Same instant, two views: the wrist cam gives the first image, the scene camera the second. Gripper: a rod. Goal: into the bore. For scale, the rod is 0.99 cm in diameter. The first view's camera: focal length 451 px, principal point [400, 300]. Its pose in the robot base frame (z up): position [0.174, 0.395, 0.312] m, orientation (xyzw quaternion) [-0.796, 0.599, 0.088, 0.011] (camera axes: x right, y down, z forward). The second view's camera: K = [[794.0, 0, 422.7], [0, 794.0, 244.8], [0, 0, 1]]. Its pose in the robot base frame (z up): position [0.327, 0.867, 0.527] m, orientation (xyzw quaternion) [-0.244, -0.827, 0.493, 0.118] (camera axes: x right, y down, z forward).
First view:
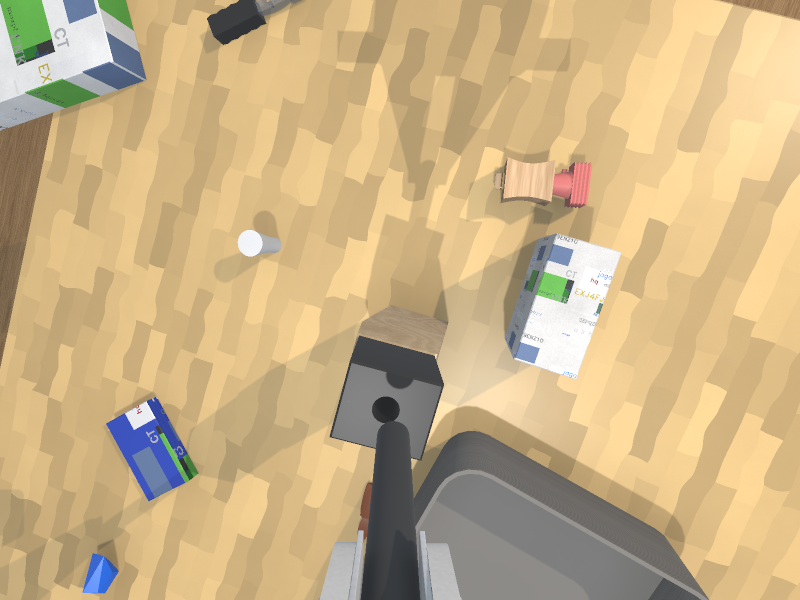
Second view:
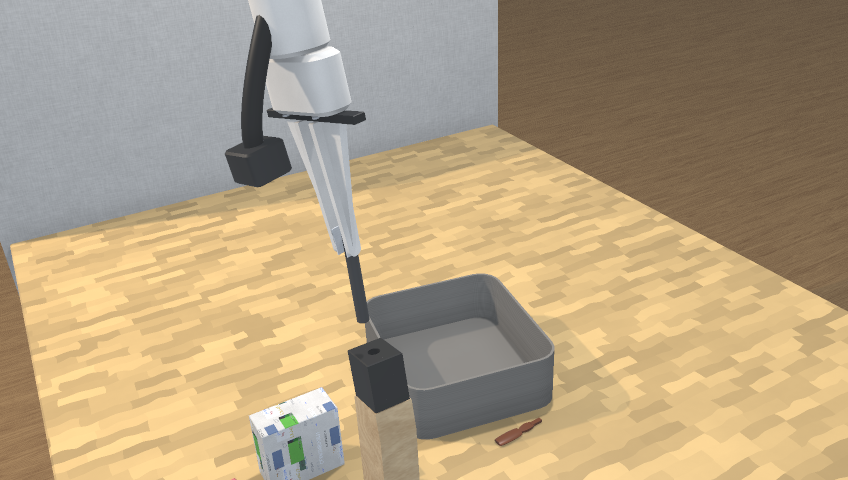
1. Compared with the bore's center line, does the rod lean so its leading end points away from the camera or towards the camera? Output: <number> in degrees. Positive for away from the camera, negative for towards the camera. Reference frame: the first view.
0

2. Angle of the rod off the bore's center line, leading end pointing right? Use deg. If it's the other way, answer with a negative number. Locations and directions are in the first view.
0

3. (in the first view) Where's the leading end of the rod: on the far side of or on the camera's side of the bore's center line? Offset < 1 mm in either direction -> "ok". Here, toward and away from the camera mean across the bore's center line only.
camera's side

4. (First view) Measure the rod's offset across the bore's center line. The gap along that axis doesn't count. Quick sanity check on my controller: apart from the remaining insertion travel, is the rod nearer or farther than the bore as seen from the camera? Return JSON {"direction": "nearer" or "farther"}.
{"direction": "nearer"}
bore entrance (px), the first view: [385, 409]
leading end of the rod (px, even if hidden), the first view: [393, 435]
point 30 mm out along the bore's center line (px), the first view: [383, 447]
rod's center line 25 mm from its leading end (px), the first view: [392, 477]
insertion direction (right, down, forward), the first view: [-0.01, -0.13, 0.99]
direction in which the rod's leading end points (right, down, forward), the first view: [-0.01, -0.13, 0.99]
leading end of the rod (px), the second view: [363, 321]
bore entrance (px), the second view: [373, 351]
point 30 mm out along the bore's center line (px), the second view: [367, 317]
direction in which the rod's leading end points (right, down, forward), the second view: [0.13, 0.93, 0.35]
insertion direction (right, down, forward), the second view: [0.13, 0.93, 0.35]
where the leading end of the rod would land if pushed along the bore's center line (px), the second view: [369, 352]
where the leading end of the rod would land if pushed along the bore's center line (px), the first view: [393, 403]

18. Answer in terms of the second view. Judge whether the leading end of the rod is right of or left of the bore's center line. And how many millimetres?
4 mm left
